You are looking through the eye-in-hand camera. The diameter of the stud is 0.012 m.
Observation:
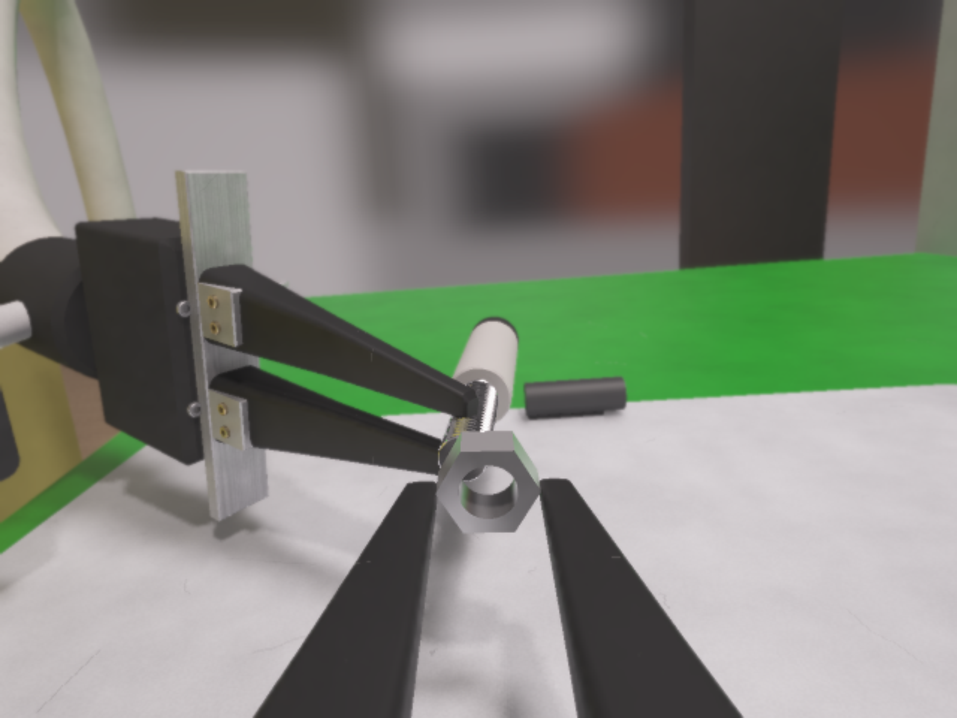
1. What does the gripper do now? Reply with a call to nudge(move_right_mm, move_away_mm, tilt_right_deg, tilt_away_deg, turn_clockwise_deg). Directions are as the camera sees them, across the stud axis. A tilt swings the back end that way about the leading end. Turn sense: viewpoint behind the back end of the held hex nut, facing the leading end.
nudge(-6.1, 0.2, -5, -1, 0)
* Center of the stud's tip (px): (462, 459)
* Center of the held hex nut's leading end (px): (487, 469)
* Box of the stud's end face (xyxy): [437, 436, 487, 482]
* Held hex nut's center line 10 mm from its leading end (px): (488, 492)
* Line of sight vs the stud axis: 26°
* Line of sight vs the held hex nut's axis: 28°
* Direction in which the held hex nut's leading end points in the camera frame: [0.00, -0.30, 0.95]
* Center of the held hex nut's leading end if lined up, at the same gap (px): (461, 464)
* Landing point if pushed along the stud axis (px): (488, 464)
